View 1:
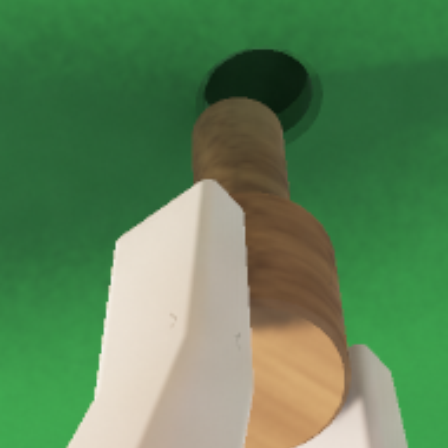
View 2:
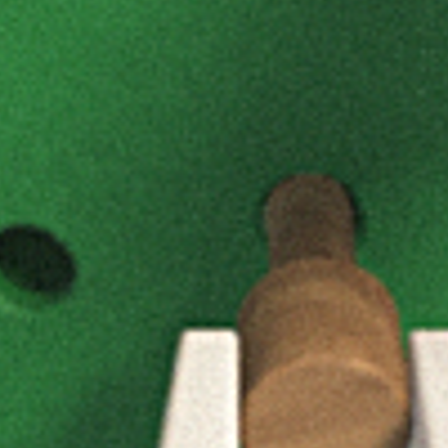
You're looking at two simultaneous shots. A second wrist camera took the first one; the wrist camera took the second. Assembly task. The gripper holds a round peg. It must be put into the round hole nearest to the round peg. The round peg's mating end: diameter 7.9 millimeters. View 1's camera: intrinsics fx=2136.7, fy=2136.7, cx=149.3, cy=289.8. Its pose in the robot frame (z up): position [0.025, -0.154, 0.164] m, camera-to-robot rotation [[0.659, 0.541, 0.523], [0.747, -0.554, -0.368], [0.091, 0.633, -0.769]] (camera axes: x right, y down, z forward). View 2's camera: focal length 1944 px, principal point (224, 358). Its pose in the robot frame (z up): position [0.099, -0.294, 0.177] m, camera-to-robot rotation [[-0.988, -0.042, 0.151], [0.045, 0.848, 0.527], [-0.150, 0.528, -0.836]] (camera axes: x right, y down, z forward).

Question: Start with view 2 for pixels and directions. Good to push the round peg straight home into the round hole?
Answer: No. Tilt the round peg's back end 9° to the left, pivoting on its leading end. Move the round peg 3 mm further from the camera. Then push it straight in.
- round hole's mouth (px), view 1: (259, 100)
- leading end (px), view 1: (237, 138)
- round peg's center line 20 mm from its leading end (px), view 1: (246, 260)
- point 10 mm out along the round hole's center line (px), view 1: (274, 168)
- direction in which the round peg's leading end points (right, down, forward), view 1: [0.00, -0.54, 0.84]
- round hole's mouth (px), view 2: (310, 222)
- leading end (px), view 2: (308, 211)
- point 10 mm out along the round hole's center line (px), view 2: (298, 273)
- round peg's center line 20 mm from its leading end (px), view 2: (317, 322)
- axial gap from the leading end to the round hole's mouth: 3 mm
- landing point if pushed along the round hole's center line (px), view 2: (312, 196)
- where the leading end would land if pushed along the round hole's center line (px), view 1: (233, 118)
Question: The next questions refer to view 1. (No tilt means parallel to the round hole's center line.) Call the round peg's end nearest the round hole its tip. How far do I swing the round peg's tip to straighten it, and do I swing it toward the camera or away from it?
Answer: 8°, toward the camera
